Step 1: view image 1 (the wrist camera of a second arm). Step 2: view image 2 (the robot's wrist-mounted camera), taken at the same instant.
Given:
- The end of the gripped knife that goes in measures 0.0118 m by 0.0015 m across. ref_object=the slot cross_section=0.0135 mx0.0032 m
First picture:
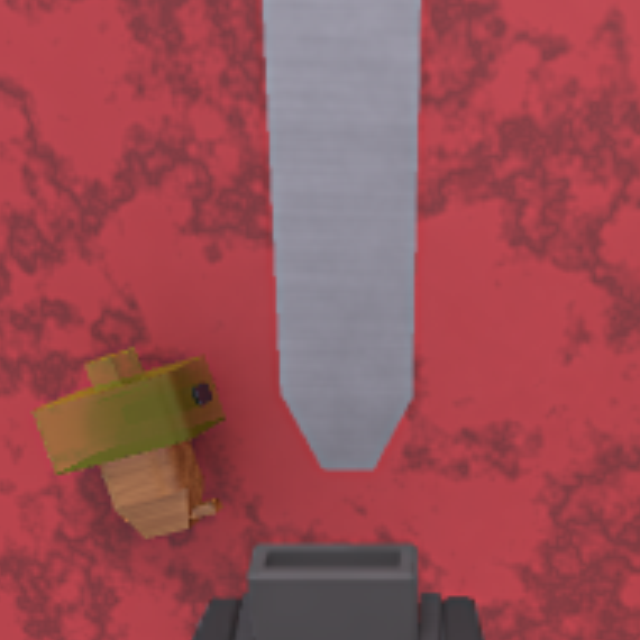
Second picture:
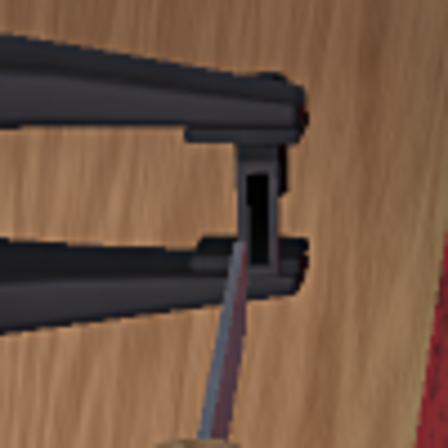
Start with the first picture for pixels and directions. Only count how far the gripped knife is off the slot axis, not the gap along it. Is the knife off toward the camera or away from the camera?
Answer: toward the camera
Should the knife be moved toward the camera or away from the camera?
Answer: away from the camera
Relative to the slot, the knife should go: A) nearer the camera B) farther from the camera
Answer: B
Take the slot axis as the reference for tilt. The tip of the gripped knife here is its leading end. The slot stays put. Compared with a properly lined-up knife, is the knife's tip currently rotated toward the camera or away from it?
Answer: The tip is rotated 3° away from the camera.
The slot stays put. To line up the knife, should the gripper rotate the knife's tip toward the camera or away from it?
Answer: Rotate the tip 3° toward the camera.
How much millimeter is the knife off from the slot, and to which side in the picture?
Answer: 2.0 mm to the right
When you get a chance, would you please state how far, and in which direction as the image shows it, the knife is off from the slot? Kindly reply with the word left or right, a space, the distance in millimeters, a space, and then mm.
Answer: right 2.0 mm
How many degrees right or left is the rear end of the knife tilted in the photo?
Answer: 2° right.
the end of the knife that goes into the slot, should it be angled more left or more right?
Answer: right
